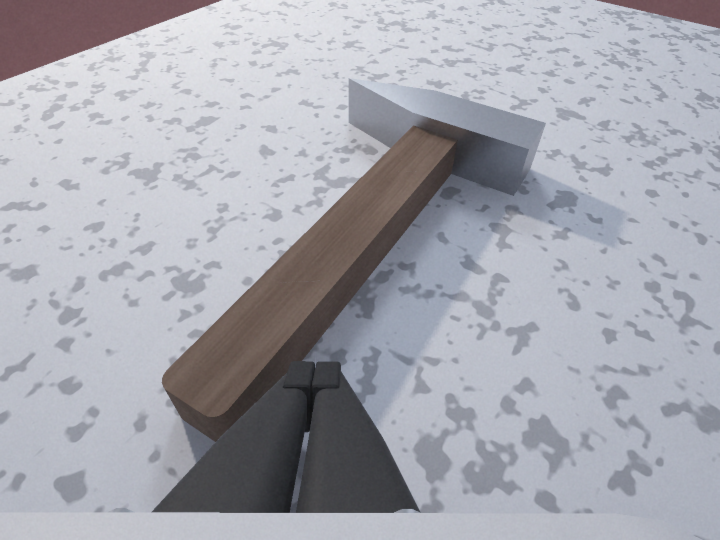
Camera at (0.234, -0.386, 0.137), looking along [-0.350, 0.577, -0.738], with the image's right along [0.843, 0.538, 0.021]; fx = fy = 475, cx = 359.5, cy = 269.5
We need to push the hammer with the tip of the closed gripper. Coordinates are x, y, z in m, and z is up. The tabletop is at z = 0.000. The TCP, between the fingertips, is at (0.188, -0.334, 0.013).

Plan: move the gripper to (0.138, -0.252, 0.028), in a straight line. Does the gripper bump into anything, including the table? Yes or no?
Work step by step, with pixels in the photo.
Path of the gripper's tip: (315, 382) to (333, 150)
Height above the table: 0.013 m to 0.028 m
After 0.012 m, a finger hits the hammer at (294, 331).
Answer: Yes
